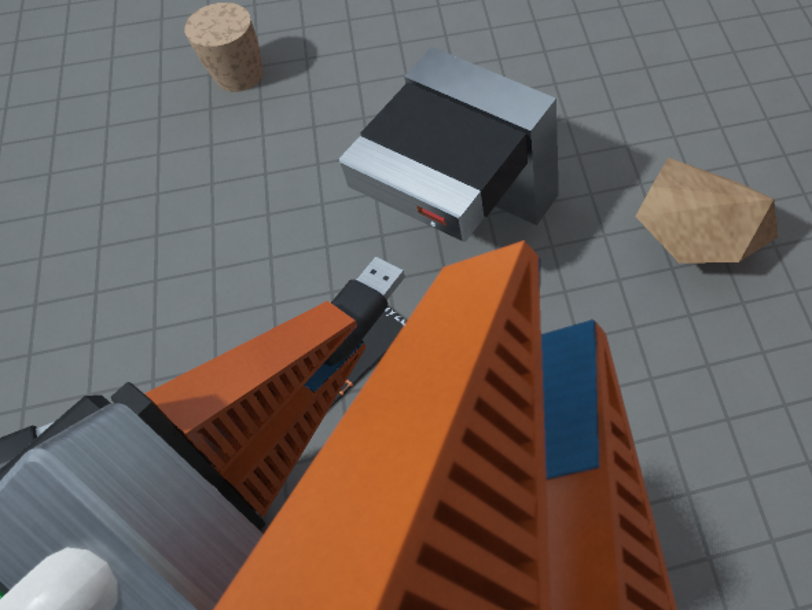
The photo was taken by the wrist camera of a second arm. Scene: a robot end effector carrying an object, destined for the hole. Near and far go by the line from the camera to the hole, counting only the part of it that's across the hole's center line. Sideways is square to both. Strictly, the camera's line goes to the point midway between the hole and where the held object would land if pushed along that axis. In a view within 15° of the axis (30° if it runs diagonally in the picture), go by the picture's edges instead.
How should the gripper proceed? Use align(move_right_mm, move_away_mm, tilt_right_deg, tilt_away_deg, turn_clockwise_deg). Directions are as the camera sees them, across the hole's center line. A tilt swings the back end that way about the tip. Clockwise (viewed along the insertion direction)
align(0.0, 0.0, 0, 0, 0)
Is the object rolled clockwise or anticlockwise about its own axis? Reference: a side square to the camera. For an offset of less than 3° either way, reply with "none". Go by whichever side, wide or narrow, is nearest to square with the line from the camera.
Anticlockwise
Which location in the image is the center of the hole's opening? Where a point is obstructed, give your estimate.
(431, 215)
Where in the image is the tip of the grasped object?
(390, 266)
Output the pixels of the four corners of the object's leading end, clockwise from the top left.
(375, 255), (403, 269), (405, 276), (377, 262)
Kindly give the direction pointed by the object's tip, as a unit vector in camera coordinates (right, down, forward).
[0.48, -0.71, 0.51]
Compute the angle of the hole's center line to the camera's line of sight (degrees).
64.7
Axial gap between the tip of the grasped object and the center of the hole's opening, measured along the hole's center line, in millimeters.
25 mm
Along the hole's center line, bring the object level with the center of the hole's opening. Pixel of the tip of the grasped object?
(431, 215)
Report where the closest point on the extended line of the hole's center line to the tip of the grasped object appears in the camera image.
(390, 266)
